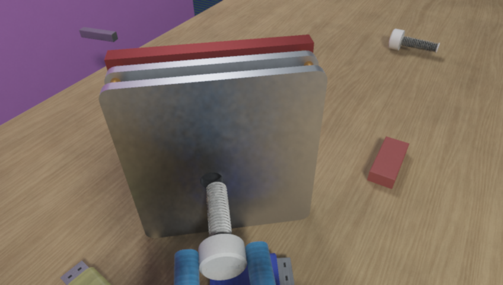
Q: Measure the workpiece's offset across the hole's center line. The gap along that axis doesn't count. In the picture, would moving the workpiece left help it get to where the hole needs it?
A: Yes
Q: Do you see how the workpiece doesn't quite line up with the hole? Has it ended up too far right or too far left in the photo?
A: It's ended up too far right.
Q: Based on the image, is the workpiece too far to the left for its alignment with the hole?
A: No
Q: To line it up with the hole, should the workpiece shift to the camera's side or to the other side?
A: the camera's side
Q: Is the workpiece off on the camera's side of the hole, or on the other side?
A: the other side
